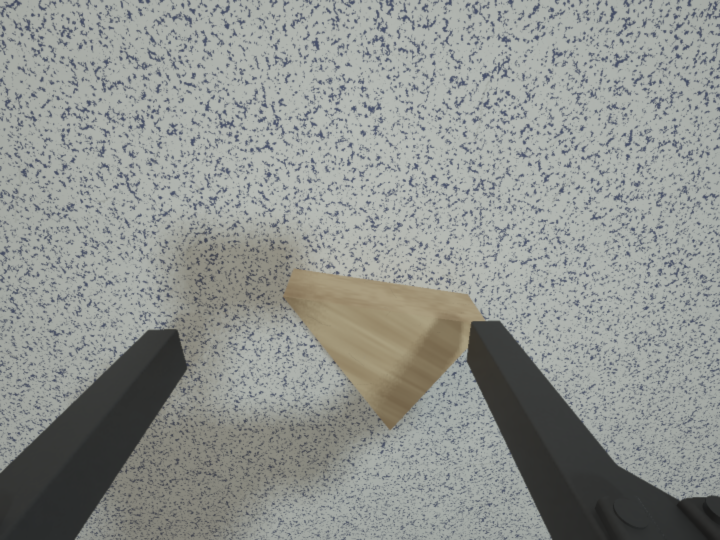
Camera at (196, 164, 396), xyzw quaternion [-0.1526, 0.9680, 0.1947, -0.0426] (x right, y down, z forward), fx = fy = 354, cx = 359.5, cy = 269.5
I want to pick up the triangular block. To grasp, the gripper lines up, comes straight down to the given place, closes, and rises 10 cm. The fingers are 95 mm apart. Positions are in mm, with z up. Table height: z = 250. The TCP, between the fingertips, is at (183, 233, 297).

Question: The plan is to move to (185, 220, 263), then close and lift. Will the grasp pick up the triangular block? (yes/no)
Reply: no

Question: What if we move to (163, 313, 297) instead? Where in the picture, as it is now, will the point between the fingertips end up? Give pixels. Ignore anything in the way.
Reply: (320, 509)

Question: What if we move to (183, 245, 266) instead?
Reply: (323, 326)

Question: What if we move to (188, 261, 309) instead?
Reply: (287, 432)

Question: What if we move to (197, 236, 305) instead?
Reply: (277, 359)

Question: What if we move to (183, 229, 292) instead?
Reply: (330, 328)

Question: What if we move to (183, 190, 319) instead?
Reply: (371, 255)

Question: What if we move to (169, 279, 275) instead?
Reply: (330, 408)
